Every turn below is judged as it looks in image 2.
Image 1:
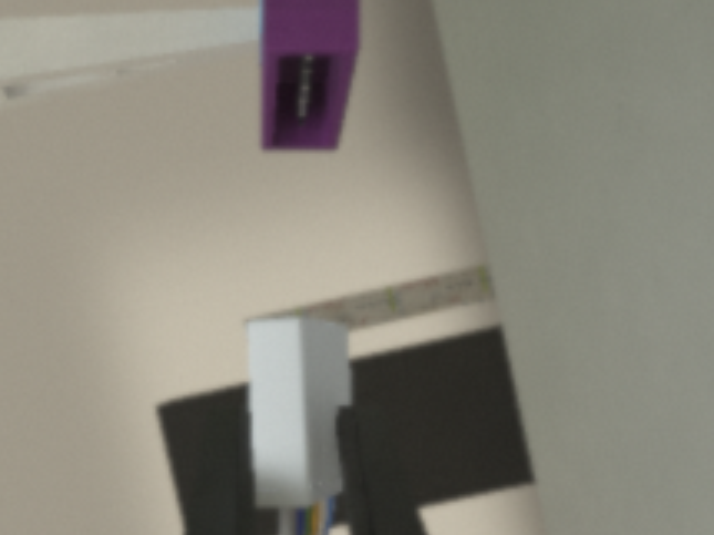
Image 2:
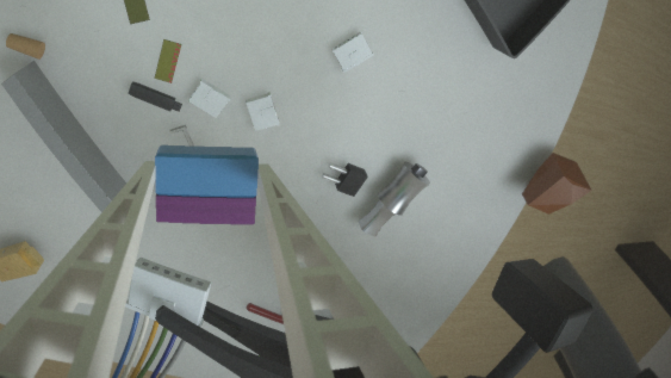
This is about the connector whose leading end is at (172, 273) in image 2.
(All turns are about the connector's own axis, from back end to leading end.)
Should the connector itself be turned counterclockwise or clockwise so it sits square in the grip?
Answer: Counterclockwise
